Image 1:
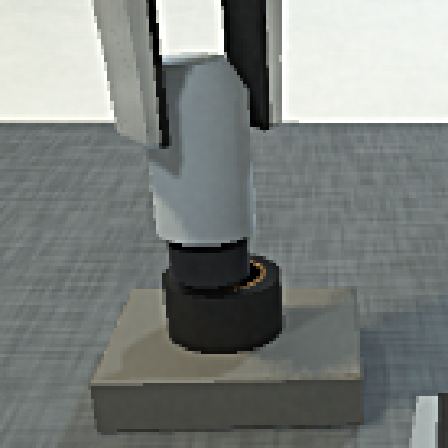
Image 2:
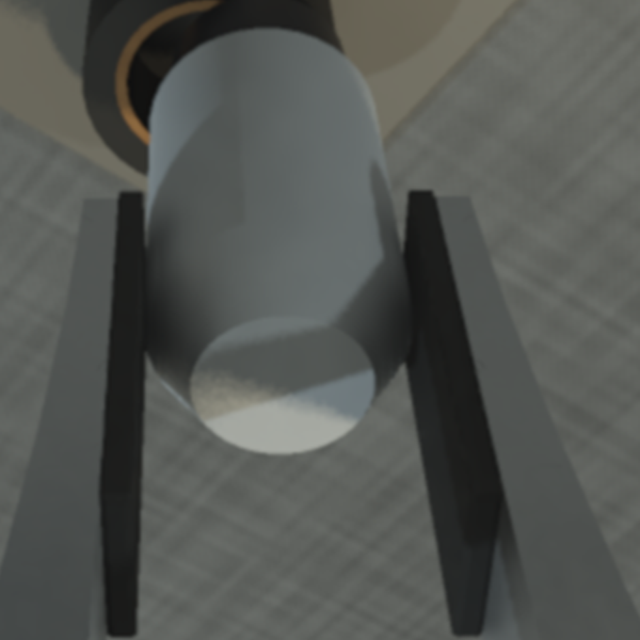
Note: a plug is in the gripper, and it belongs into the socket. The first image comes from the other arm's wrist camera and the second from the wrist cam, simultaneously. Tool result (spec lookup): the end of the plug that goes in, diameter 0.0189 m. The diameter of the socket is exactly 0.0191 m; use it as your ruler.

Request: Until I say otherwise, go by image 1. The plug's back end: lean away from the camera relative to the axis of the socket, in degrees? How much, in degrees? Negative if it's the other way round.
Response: 0
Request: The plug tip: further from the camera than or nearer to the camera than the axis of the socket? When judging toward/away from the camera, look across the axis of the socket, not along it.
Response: nearer
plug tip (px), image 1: [211, 282]
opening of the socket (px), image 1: [222, 274]
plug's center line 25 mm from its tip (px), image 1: [203, 182]
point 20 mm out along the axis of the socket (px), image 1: [215, 196]
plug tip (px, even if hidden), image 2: [257, 57]
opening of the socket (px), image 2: [211, 85]
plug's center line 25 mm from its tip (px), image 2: [267, 189]
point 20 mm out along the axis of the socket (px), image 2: [215, 188]
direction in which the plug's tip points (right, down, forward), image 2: [0.01, -0.55, 0.83]
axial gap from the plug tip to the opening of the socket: 0.4 mm
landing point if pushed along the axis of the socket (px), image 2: [257, 56]
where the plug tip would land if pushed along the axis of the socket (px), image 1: [211, 283]
